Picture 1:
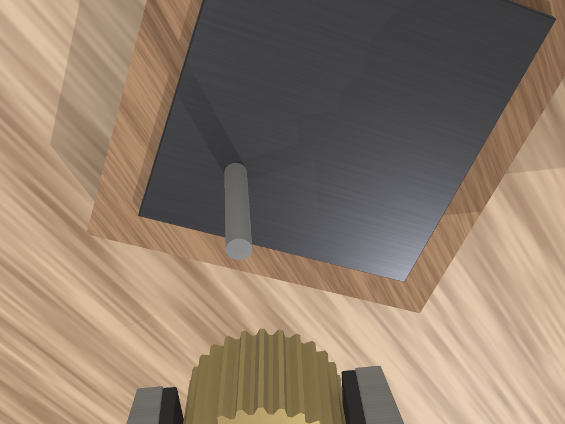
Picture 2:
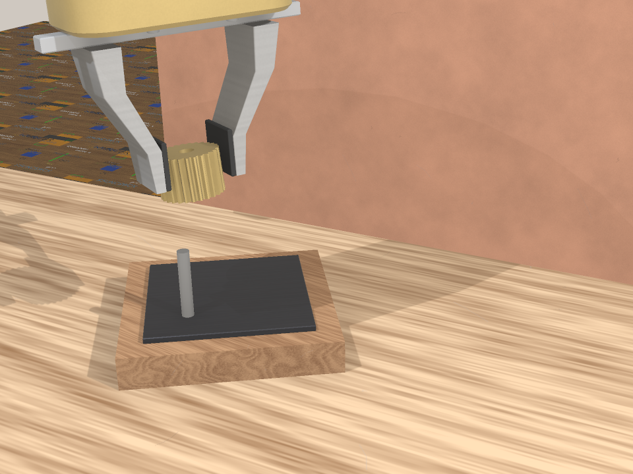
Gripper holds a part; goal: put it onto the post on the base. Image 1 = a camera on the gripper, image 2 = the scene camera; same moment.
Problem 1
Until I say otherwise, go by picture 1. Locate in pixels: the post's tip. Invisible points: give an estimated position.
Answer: [239, 249]

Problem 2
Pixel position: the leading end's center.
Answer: [265, 389]

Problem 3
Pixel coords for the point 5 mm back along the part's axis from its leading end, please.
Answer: [265, 408]

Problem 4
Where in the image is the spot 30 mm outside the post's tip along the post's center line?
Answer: [243, 349]

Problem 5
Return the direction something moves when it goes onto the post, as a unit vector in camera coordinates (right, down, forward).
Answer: [-0.08, -0.55, 0.83]

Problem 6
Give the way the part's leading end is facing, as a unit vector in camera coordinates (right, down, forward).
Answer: [-0.01, -0.47, 0.88]

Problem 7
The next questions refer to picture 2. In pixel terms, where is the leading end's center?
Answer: [193, 193]

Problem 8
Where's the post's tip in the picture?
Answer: [182, 250]

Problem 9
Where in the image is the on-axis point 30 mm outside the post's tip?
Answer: [177, 189]

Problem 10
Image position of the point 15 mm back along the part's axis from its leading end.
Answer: [187, 160]

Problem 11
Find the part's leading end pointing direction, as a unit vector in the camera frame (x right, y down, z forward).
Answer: [0.12, 0.94, 0.33]

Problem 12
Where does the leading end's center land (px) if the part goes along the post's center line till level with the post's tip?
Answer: [198, 256]

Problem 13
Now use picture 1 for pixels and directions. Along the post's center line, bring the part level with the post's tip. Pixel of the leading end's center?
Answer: [257, 284]

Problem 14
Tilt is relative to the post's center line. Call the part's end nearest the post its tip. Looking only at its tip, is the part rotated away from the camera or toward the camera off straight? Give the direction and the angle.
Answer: Away from the camera, 5°

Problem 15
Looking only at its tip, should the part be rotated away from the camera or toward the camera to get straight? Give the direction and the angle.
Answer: Toward the camera, 5°

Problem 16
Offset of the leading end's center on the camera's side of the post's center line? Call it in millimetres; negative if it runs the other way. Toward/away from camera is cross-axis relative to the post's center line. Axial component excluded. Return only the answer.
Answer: -10.0

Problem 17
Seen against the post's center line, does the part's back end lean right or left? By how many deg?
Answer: left, 4 deg
